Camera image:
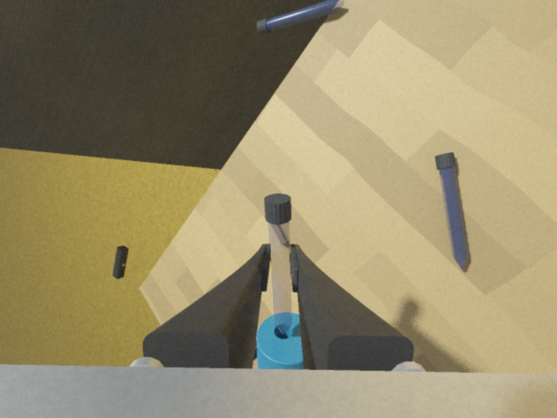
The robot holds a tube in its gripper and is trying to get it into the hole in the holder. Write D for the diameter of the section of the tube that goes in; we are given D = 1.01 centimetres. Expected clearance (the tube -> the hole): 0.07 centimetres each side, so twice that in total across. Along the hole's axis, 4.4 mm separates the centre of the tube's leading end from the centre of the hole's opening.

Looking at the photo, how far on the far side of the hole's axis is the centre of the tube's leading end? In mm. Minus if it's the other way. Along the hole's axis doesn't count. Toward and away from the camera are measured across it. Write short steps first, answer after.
Tip at (283, 332), hole at (283, 331)
Gap along the axis ≈ 4.4 mm
Pushed straight in, it lands at (283, 337)
Its miss has a component of 6.6 px nearer to the camera
Scale that way ≈ 1.37 px/mm
Offset = 6.6 / 1.37 = 4.8 mm
So: -4.8

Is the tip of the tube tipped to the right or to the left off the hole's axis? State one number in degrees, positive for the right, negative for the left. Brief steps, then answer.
Tip at (283, 332)
50 mm back along its center line: (280, 264)
If it were straight, that would be at (285, 263)
The difference has a component of 5.3 px to the left
At about 1.93 px/mm, that's 5.3 / 1.93 = 2.7 mm
Its rear end leans asin(2.7 / 50) = 3° that way, so its tip points to the right
So: 3

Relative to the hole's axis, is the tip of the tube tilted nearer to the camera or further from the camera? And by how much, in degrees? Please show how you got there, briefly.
Tip at (283, 332)
50 mm back along its center line: (280, 264)
If it were straight, that would be at (285, 263)
The difference has a component of 0.2 px nearer to the camera
At about 1.16 px/mm, that's 0.2 / 1.16 = 0.2 mm
Its rear end leans asin(0.2 / 50) = 0° that way
So: 0°
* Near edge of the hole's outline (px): (283, 339)
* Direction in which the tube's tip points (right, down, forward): [0.04, 0.90, 0.43]
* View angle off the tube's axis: 41°
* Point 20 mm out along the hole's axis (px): (284, 306)
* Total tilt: 3°
